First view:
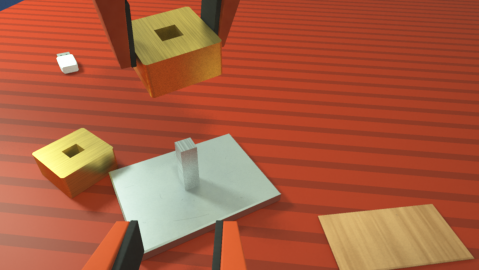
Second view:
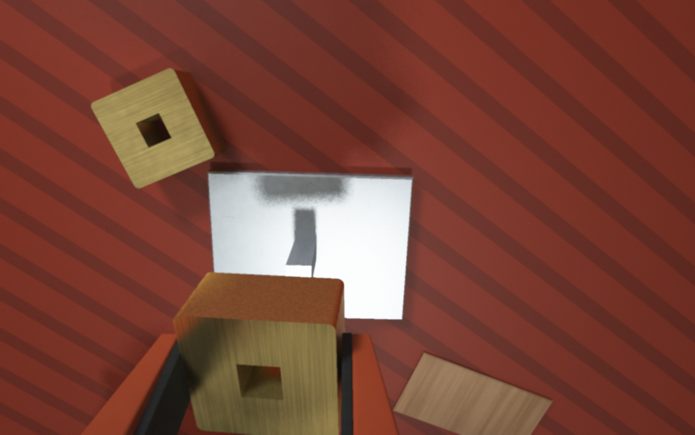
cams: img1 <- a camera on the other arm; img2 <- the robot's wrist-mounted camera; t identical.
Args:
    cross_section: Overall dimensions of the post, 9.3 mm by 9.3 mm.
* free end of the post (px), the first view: (185, 144)
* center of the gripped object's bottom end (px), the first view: (174, 65)
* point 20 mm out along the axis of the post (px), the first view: (182, 114)
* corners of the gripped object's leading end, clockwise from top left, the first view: (126, 57), (191, 37), (223, 74), (152, 99)
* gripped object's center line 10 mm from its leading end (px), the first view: (171, 47)
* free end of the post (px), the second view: (298, 277)
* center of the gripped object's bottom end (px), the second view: (279, 331)
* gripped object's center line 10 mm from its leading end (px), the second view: (268, 359)
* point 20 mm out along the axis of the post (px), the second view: (291, 303)
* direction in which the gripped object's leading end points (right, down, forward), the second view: [0.10, -0.43, 0.90]
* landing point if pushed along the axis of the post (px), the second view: (298, 265)
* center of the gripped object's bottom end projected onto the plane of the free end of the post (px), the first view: (182, 139)
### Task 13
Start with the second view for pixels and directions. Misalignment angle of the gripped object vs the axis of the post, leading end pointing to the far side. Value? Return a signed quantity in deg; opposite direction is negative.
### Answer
-10
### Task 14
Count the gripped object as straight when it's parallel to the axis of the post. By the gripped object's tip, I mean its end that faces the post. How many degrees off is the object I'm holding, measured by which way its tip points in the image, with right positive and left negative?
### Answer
3°
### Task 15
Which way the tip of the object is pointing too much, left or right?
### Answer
It points too much to the right.
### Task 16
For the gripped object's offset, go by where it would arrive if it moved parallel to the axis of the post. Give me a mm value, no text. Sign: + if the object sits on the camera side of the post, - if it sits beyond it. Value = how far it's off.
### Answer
4.7
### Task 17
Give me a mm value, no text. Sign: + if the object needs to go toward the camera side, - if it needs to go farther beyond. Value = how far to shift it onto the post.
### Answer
-4.7
